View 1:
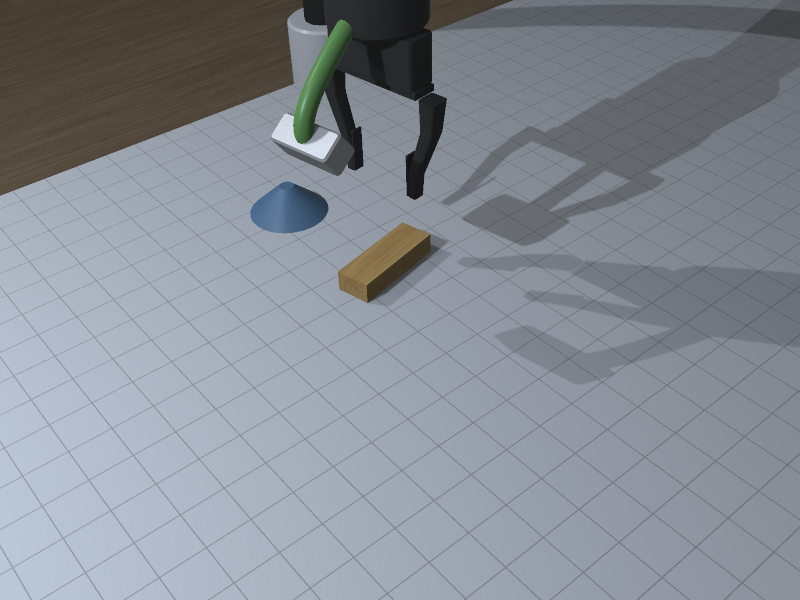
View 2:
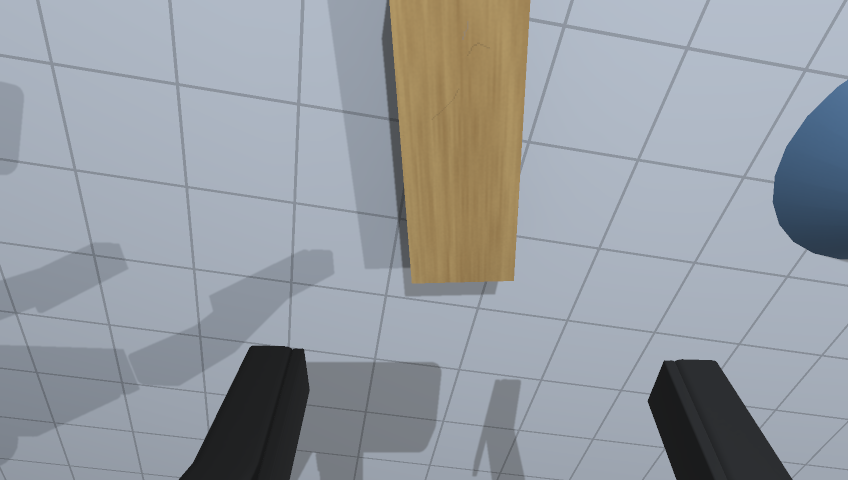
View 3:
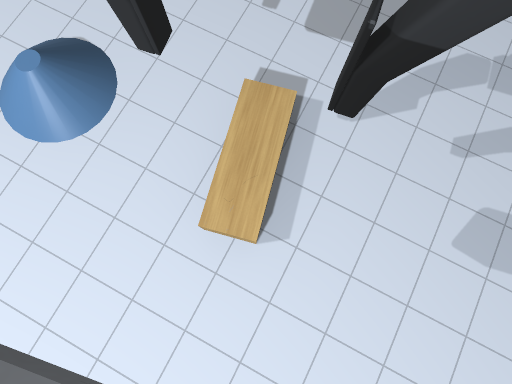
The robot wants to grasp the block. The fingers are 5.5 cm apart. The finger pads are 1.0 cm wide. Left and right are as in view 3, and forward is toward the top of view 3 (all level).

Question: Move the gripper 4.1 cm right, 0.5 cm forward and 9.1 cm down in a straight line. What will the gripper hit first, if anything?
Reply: The block
